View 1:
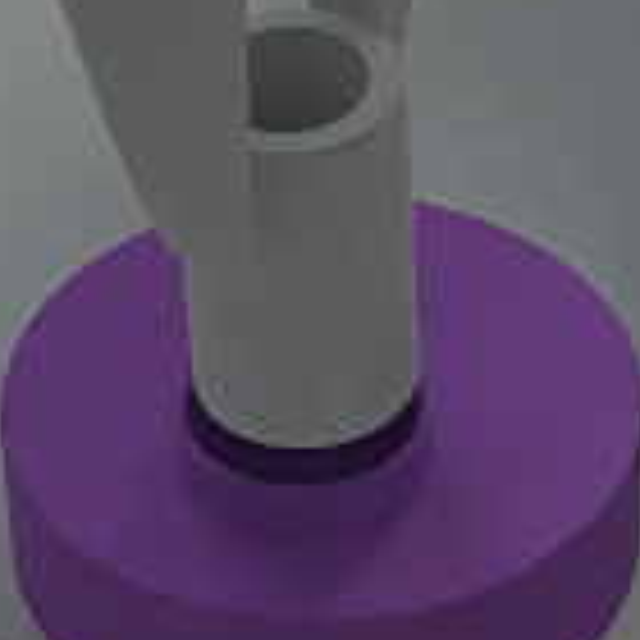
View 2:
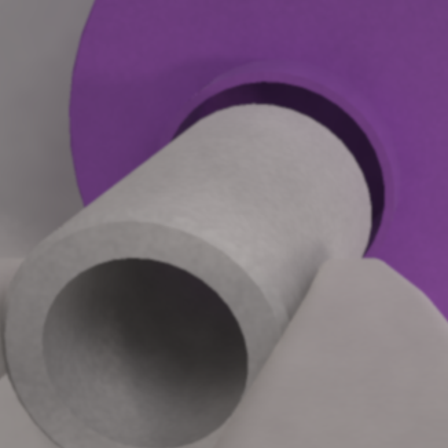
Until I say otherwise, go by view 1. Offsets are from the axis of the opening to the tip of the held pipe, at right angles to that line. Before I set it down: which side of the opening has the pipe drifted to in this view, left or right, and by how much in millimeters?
Right, 0.6 millimeters

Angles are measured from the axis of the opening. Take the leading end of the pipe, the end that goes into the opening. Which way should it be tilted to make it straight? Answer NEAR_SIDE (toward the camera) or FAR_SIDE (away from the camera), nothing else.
NEAR_SIDE

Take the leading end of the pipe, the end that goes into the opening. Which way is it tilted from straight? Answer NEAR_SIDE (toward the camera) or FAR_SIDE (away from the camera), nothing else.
FAR_SIDE
